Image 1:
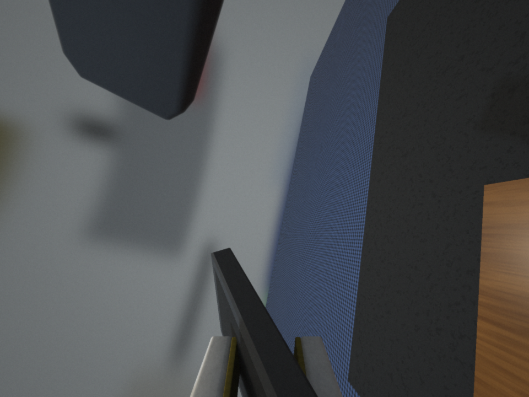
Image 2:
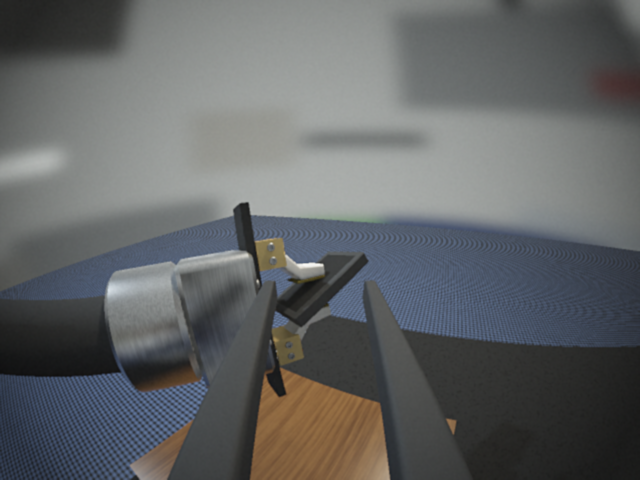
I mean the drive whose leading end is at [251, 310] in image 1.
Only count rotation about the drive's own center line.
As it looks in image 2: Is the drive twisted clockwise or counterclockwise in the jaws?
Counterclockwise

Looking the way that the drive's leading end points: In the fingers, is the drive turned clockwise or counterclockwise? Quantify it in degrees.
28° clockwise

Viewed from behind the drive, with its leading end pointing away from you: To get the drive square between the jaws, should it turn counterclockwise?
Yes

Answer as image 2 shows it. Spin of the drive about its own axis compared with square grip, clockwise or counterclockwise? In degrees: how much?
28° counterclockwise
